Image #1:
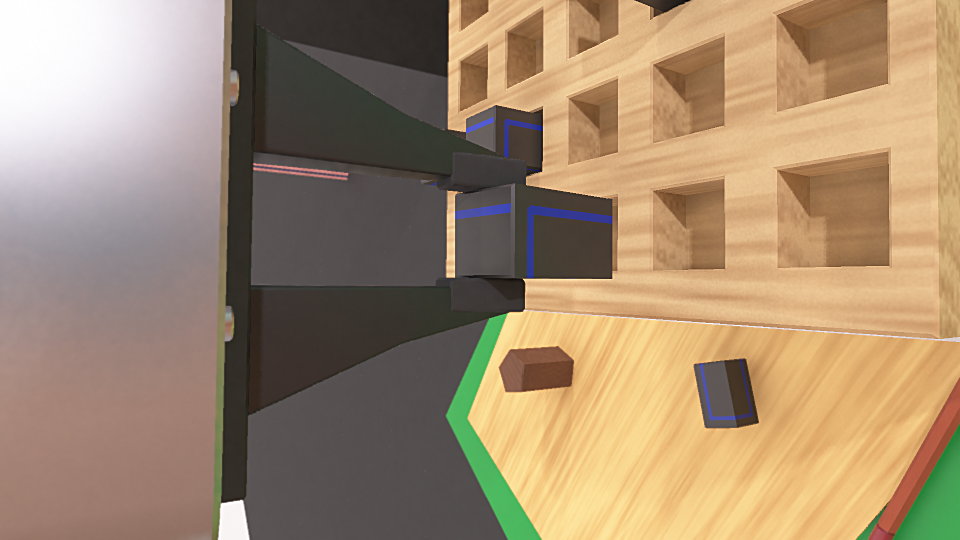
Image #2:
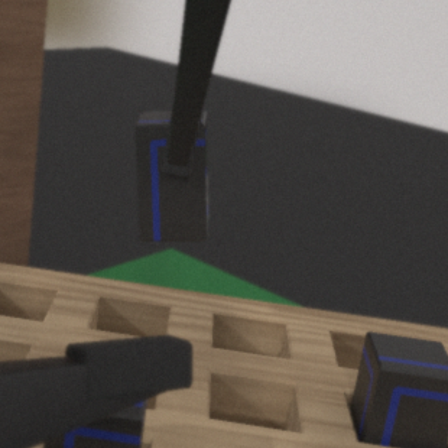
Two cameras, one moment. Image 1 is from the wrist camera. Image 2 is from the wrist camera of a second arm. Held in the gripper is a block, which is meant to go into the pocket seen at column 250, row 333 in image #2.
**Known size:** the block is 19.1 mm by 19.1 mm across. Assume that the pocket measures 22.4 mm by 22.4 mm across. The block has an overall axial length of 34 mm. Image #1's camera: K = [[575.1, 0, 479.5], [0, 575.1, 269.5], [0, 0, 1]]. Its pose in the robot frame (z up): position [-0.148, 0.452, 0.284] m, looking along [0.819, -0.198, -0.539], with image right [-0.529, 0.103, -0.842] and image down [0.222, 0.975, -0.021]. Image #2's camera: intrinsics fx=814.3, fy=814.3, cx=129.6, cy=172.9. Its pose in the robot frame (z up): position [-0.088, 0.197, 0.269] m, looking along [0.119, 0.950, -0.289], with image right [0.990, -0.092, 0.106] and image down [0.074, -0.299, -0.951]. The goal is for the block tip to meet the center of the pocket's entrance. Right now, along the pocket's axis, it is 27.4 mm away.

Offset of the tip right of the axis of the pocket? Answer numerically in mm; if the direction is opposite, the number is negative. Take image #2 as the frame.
-26
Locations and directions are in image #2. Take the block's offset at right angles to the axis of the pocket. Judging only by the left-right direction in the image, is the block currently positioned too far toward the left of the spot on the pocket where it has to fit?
Yes
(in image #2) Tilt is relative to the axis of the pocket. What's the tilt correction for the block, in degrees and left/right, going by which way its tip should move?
8.6° left
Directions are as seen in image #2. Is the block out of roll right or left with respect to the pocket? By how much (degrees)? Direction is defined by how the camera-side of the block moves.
0.0 degrees
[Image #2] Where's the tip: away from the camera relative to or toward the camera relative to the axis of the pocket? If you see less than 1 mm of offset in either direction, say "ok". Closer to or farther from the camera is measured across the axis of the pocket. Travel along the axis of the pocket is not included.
away
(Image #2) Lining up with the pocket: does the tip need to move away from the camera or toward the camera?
toward
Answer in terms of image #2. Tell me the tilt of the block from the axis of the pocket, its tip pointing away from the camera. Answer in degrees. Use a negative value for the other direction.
0.1
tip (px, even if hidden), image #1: (582, 241)
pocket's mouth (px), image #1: (589, 236)
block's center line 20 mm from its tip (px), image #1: (526, 236)
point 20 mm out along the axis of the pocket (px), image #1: (540, 232)
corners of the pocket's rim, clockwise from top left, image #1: (566, 204), (616, 196), (616, 271), (566, 272)
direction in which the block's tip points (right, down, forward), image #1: [0.75, 0.02, 0.66]
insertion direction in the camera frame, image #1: [0.84, 0.02, 0.54]
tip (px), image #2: (175, 230)
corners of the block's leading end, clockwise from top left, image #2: (147, 220), (206, 220), (205, 241), (142, 241)
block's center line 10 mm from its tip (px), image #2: (174, 197)
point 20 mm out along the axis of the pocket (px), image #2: (260, 272)
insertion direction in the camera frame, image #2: [-0.11, 0.95, 0.29]
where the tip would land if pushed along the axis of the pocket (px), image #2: (164, 314)
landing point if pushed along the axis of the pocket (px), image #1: (655, 245)
